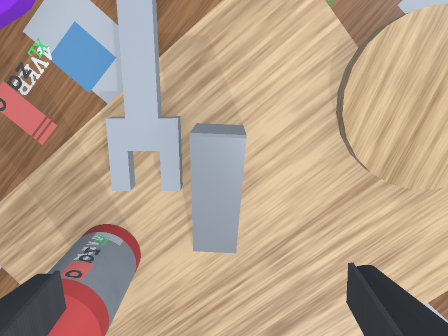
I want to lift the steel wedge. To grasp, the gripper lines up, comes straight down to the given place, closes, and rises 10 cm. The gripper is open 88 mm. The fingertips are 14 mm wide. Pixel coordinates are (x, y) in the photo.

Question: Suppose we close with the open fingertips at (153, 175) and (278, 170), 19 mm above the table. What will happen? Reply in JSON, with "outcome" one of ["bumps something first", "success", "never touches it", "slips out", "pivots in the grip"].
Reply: {"outcome": "success"}
